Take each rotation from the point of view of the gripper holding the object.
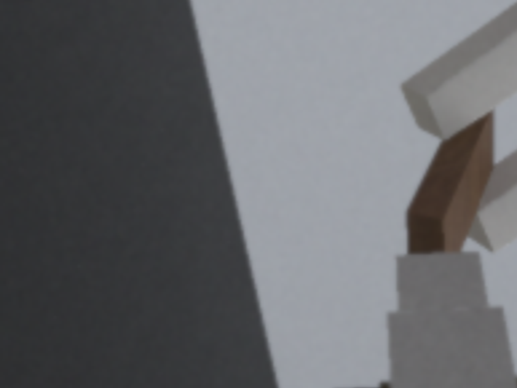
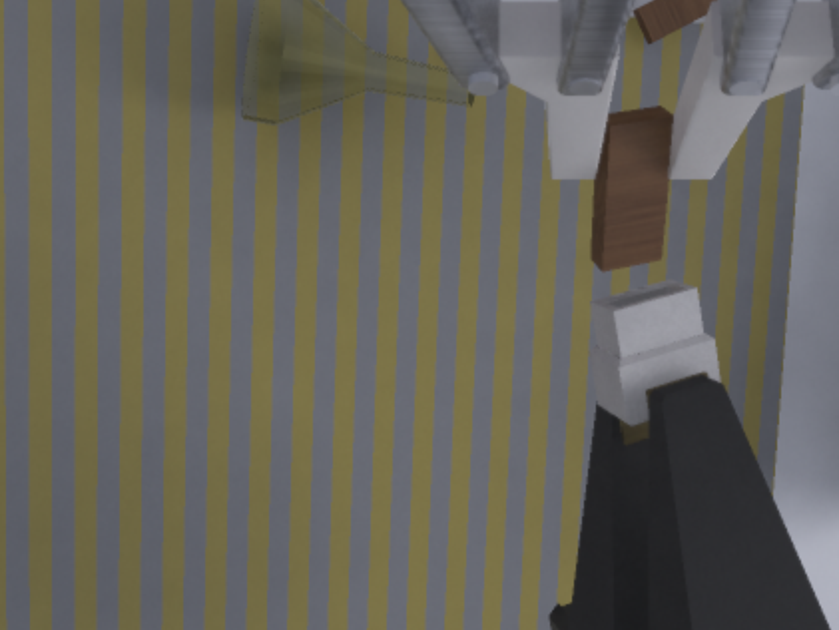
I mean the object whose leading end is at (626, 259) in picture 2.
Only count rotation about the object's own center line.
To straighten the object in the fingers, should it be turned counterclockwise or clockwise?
clockwise
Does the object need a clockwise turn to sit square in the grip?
yes
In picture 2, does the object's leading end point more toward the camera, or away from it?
away
